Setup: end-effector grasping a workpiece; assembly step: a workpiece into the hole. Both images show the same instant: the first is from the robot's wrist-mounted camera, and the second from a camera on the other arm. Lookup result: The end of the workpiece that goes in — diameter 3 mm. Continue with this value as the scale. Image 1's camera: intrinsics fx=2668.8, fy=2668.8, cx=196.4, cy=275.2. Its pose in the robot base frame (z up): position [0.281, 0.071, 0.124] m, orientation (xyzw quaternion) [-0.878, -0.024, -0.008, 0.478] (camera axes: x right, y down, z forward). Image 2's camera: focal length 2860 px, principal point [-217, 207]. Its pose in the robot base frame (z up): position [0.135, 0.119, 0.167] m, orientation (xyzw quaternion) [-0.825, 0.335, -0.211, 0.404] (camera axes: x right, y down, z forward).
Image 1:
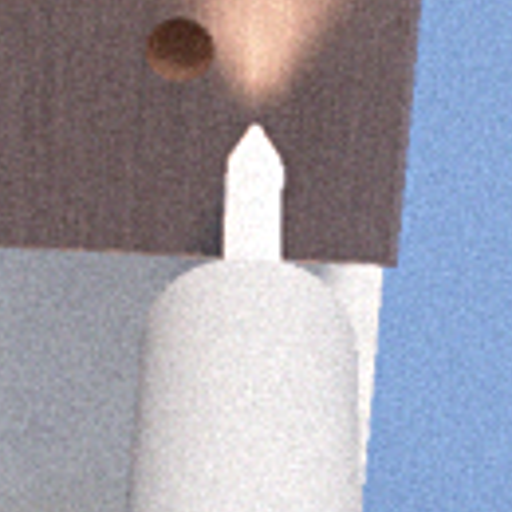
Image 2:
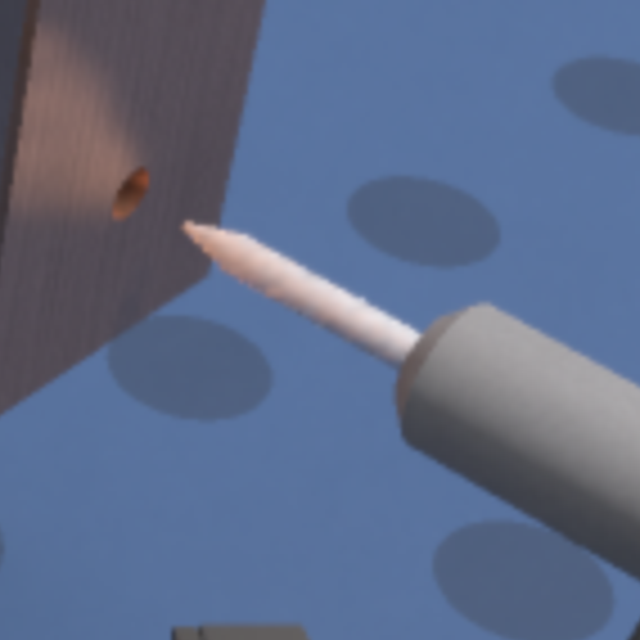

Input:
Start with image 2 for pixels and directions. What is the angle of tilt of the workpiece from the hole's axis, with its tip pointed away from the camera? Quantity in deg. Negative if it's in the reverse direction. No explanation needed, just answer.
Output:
0.0

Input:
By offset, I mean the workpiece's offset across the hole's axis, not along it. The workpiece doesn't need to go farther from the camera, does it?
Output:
No, it doesn't.

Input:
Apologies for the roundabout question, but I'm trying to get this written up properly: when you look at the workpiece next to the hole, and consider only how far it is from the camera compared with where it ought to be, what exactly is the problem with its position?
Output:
It's too far from the camera
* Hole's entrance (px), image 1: [179, 49]
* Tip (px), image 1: [255, 128]
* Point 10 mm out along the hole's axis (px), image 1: [172, 134]
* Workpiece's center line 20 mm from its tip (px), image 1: [249, 319]
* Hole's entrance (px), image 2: [131, 193]
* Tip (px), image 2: [184, 225]
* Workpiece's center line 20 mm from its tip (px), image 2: [415, 356]
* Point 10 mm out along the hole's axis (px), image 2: [244, 257]
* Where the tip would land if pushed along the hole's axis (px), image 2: [162, 212]
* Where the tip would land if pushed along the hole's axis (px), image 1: [256, 111]
